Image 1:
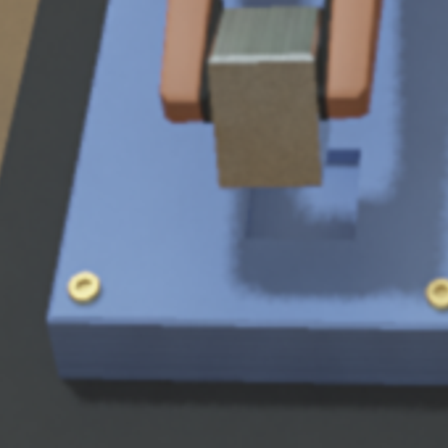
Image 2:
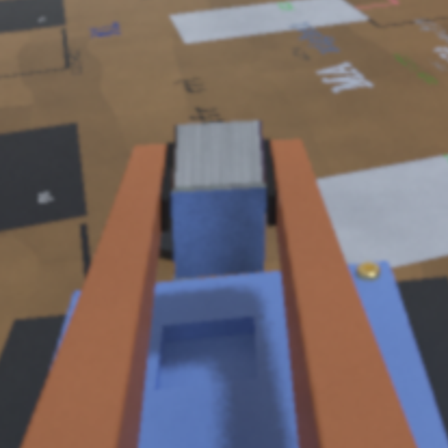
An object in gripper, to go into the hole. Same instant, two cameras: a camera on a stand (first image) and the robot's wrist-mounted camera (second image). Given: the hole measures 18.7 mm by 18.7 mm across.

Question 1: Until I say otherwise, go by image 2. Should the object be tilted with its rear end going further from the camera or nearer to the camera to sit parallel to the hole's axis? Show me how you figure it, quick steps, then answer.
If it were straight, the object would be seen about 61° from end-on
It's seen about 40° from end-on
Its rear end leans 61 - 40 = 21° nearer to the camera, so its lower end points further from the camera
Answer: Further
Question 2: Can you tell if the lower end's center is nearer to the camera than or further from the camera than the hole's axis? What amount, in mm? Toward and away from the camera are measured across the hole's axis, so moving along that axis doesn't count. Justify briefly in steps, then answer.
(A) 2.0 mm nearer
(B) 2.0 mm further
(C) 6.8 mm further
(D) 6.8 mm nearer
Image 2: lower end at [219, 241], hole at [207, 350]
Image 1: lower end at [275, 161], hole at [304, 193]
Let g be the gap along the axis, d the offset away from image 2's camera, and s the offset to the right in image 2
s ≈ 3.5 mm
In image 2 it looks 19.0 mm out along the axis: 0.82 g + 0.58 d - 0.01 s = 19.0
In image 1 it looks 5.5 mm out along the axis: 0.58 g - 0.81 d + 0.08 s = 5.5
Solving: g = 18.4 mm, d = 6.8 mm
Answer: C
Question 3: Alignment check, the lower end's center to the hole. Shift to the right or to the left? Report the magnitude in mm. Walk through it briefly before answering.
Lower end at [219, 241], hole at [207, 350]
Gap along the axis ≈ 18.4 mm
Pushed straight in, it lands at [224, 326]
Its miss has a component of 18.0 px to the right
Scale that way ≈ 5.11 px/mm
Offset = 18.0 / 5.11 = 3.5 mm
Answer: Left, 3.5 mm
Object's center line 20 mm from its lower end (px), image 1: [268, 54]
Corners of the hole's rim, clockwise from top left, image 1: [255, 147], [361, 149], [354, 240], [244, 238]
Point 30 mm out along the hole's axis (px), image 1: [294, 82]
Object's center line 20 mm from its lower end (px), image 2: [218, 168]
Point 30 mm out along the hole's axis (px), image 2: [199, 205]
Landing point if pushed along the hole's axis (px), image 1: [282, 227]
